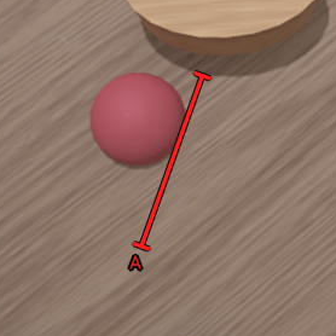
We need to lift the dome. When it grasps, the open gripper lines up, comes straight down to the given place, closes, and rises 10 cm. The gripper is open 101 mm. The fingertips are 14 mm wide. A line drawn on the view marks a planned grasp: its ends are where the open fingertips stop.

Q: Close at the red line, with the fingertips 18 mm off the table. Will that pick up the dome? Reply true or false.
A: false
